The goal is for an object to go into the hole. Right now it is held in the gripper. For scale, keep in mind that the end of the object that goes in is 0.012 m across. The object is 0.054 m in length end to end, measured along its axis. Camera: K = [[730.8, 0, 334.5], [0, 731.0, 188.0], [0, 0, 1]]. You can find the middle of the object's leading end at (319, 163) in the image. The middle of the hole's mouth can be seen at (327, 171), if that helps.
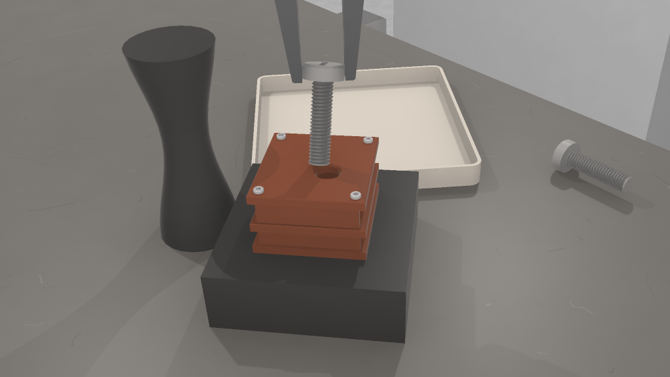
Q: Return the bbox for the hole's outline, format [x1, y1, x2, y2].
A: [315, 164, 339, 177]
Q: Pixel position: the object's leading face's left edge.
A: (308, 163)
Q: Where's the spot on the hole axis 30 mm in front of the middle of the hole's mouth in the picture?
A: (325, 122)
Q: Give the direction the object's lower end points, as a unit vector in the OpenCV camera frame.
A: [-0.05, 0.96, 0.28]
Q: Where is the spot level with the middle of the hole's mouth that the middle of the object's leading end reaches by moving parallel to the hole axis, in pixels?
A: (319, 166)
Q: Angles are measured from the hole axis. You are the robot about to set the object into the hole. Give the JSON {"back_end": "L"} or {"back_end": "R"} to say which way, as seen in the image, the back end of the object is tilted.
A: {"back_end": "R"}
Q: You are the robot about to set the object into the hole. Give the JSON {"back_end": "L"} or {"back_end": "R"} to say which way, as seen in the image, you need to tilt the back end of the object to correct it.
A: {"back_end": "L"}
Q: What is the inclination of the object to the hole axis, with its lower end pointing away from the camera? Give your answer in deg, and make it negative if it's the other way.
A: -17.8
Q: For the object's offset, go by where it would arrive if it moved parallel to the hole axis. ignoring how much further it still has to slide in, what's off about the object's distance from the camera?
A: it's too far
